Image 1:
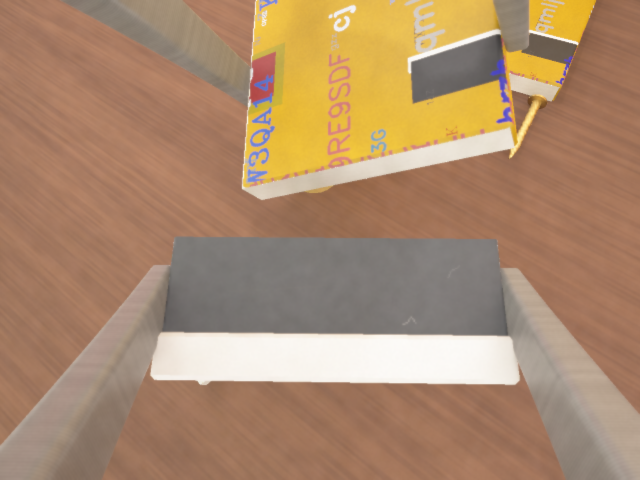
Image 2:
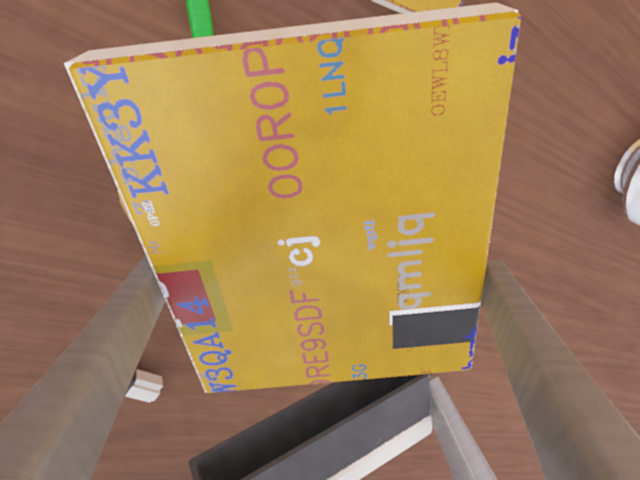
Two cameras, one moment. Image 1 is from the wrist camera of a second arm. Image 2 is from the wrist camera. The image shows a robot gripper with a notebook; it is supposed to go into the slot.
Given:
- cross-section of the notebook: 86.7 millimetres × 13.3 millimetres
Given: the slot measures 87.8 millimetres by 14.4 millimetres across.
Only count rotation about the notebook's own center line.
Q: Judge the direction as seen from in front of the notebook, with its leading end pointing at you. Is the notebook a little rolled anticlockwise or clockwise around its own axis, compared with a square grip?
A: clockwise
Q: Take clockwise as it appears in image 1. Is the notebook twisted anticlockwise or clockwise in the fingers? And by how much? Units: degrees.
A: 2 degrees clockwise
